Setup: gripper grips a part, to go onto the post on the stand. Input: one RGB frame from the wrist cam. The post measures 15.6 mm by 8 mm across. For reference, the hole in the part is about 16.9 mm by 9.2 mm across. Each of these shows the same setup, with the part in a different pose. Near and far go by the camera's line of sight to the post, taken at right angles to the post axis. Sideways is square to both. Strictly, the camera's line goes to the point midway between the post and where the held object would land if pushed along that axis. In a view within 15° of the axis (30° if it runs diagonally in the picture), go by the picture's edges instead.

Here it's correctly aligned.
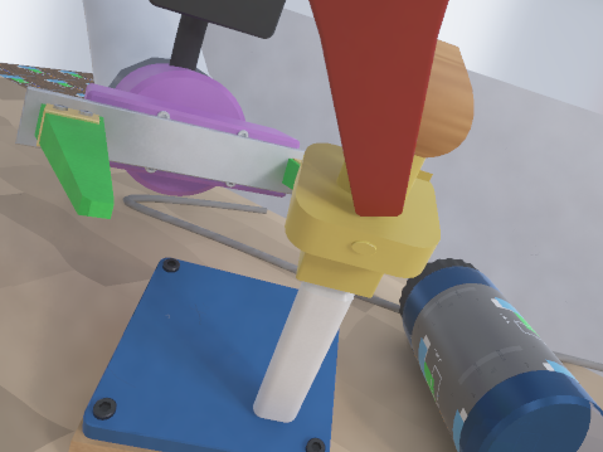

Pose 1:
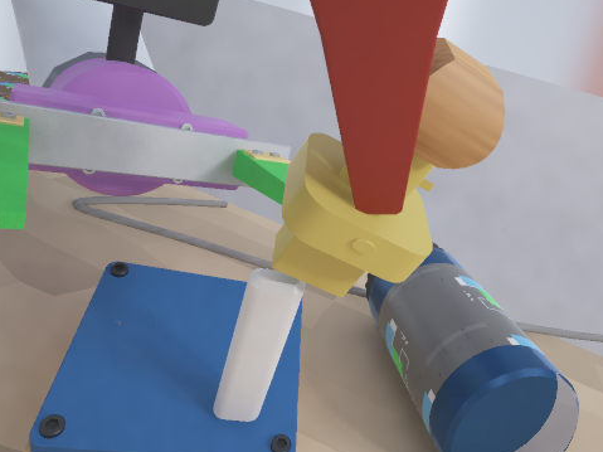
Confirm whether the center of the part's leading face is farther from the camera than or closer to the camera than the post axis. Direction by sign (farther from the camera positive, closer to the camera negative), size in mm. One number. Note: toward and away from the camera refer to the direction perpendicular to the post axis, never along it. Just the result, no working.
2

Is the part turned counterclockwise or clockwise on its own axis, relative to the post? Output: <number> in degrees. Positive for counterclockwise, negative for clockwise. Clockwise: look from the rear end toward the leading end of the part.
-1.9

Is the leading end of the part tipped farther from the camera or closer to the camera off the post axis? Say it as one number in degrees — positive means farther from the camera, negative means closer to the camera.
-4.6

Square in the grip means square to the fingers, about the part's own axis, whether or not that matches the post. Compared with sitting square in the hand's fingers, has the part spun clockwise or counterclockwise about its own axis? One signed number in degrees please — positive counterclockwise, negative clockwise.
2.9
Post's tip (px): (279, 276)
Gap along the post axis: 5 mm

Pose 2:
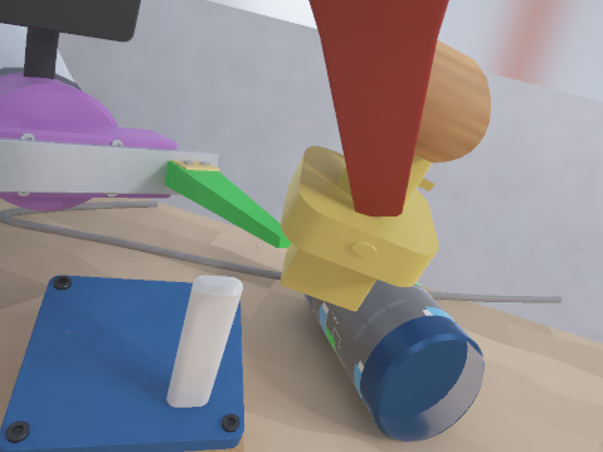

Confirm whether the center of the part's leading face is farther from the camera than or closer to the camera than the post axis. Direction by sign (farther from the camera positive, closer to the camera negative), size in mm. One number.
-17

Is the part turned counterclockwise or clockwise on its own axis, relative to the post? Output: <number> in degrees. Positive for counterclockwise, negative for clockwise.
-13.8

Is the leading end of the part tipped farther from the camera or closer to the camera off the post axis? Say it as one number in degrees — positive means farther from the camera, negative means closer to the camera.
-7.1

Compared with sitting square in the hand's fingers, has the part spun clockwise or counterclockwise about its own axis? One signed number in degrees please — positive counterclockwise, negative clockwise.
-0.4
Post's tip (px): (219, 281)
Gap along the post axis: 30 mm

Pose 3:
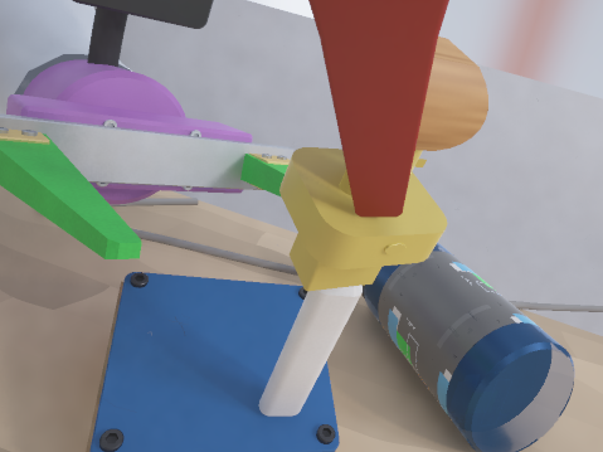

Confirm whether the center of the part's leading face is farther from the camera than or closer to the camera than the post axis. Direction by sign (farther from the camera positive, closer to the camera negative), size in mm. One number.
-5

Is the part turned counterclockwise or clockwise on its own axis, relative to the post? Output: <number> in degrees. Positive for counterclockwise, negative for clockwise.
14.5

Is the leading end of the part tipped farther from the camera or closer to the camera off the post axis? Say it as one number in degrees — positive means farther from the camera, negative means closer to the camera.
-0.8

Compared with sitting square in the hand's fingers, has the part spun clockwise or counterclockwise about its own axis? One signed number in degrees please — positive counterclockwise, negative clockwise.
27.7
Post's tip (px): (340, 280)
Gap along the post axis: 7 mm

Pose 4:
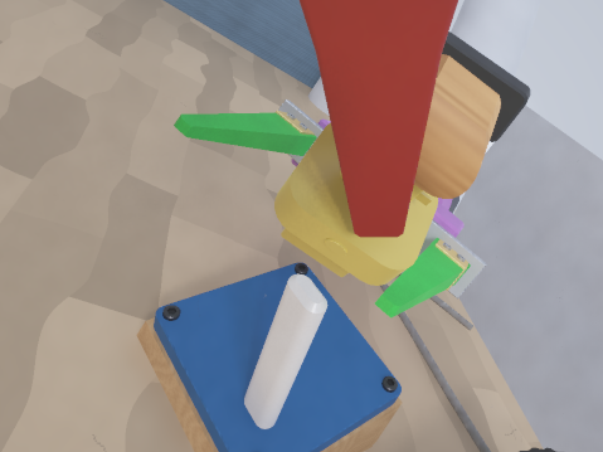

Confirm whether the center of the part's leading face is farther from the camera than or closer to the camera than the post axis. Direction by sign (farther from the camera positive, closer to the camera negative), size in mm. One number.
4

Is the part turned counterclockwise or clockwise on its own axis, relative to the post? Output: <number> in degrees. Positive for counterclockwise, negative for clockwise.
34.7

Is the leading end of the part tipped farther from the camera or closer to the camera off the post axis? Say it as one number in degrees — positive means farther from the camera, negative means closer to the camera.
16.3

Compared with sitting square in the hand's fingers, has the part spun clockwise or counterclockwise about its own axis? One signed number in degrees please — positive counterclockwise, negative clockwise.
-12.9
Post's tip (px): (309, 288)
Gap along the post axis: 16 mm

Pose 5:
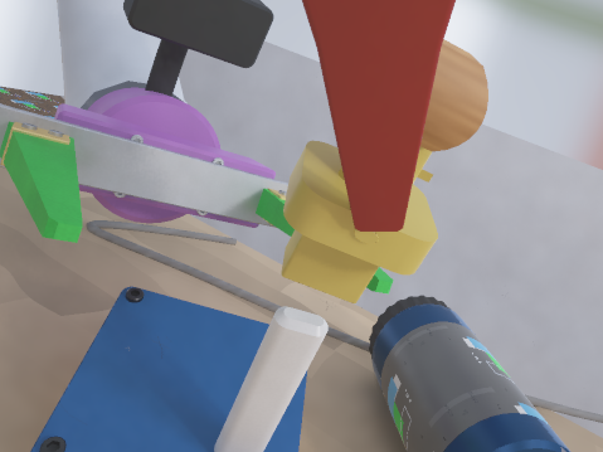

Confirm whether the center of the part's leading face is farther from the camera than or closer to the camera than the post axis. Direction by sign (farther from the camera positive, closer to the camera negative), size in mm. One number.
3

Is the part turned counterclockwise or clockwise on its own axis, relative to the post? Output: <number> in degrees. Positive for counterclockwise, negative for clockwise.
0.0

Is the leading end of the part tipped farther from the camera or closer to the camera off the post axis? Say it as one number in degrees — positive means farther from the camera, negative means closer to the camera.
-6.7

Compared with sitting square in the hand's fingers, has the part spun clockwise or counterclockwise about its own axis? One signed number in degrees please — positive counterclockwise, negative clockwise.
-0.7
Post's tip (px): (304, 316)
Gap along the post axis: 13 mm

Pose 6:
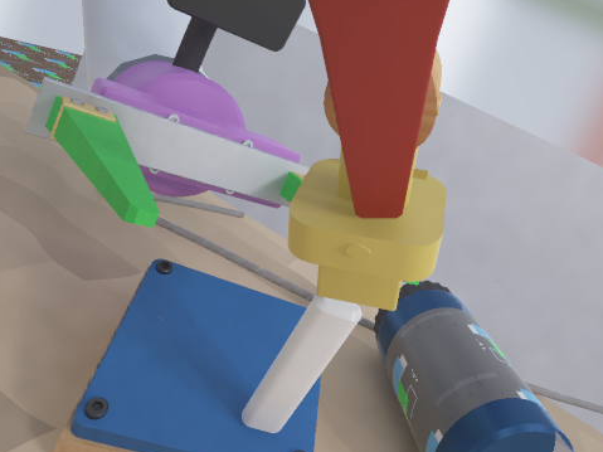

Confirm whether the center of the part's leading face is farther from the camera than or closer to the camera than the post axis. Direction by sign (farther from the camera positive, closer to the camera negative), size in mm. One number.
-5

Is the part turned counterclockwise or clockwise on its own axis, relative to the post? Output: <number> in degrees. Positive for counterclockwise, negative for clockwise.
-10.0

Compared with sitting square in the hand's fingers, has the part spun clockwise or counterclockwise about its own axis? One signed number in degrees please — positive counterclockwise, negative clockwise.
-9.1
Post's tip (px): (341, 302)
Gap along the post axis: 14 mm

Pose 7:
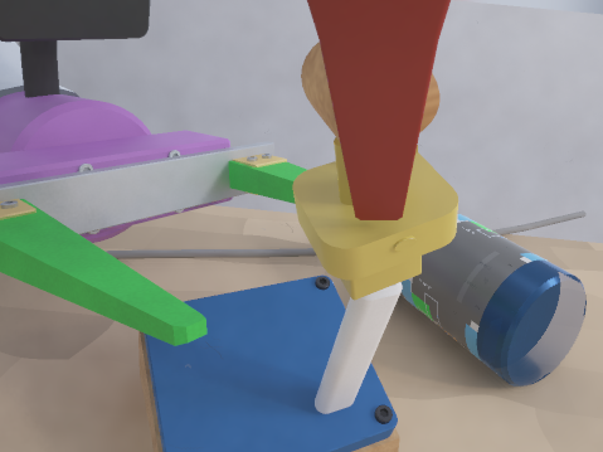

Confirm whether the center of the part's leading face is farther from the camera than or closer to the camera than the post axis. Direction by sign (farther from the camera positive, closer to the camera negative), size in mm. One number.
-2

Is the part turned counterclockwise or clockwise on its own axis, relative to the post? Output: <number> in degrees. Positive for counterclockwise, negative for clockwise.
-0.2

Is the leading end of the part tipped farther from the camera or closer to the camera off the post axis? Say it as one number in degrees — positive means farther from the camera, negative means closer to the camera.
4.9

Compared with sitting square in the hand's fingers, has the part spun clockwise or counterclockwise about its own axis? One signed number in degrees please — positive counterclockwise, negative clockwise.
25.6
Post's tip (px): (380, 282)
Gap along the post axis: 7 mm
